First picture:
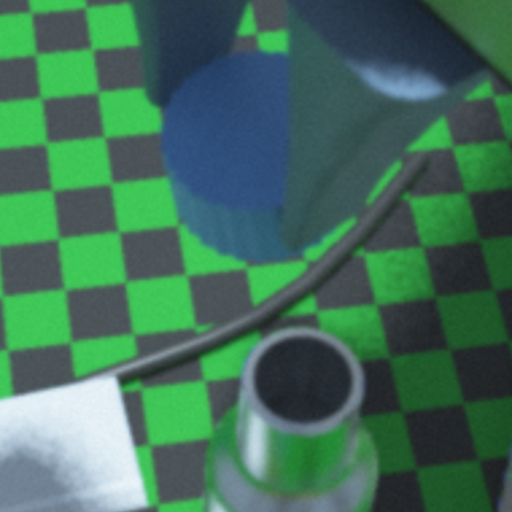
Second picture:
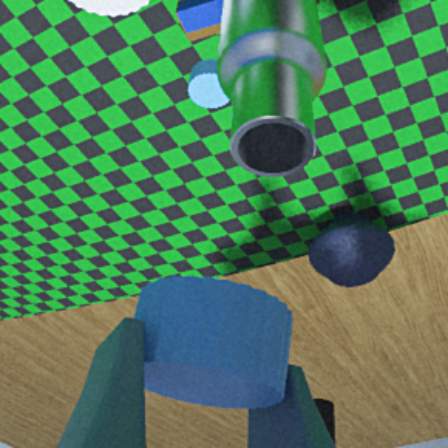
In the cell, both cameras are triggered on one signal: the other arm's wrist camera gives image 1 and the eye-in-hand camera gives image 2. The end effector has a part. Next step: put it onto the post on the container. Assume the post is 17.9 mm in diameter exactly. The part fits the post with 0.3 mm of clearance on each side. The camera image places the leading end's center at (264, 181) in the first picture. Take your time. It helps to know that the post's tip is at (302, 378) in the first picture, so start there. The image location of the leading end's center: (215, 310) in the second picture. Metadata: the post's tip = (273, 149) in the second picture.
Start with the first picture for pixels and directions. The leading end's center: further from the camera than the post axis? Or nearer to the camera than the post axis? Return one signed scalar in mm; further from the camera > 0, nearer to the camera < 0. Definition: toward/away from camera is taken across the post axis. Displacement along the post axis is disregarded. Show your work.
The first picture: leading end at (264, 181), post at (302, 378)
The second picture: leading end at (215, 310), post at (273, 149)
Let g be the gap along the axis, d the offset away from the first picture's camera, and s the offset to the right in the first picture
s ≈ -8.1 mm
In the first picture it looks 24.5 mm out along the axis: 0.5 g + 0.86 d + 0.03 s = 24.5
In the second picture it looks 25.1 mm out along the axis: 0.7 g - 0.7 d - 0.12 s = 25.1
Solving: g = 40.0 mm, d = 5.5 mm
Answer: +5.5
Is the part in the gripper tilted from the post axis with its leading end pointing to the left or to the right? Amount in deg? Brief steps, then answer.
Leading end at (264, 181)
10 mm back along its center line: (257, 140)
If it were straight, that would be at (268, 135)
The difference has a component of 9.8 px to the left
At about 7.92 px/mm, that's 9.8 / 7.92 = 1.2 mm
Its rear end leans asin(1.2 / 10) = 7° that way, so its leading end points to the right
Answer: Right, 7 degrees
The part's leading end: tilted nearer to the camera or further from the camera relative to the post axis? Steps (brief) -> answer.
If it were straight, the part would be seen about 36° from end-on
It's seen about 32° from end-on
Its rear end leans 36 - 32 = 4° nearer to the camera, so its leading end points further from the camera
Answer: Further
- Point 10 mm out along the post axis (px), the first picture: (307, 343)
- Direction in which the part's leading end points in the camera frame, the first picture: [0.05, 0.57, 0.82]
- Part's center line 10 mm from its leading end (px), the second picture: (204, 370)
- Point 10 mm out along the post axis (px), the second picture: (273, 185)
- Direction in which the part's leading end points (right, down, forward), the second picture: [0.18, -0.72, 0.67]
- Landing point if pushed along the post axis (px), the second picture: (228, 135)
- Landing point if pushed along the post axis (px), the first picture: (251, 340)
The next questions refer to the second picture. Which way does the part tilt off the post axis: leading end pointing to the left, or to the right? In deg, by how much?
Right, 6 degrees
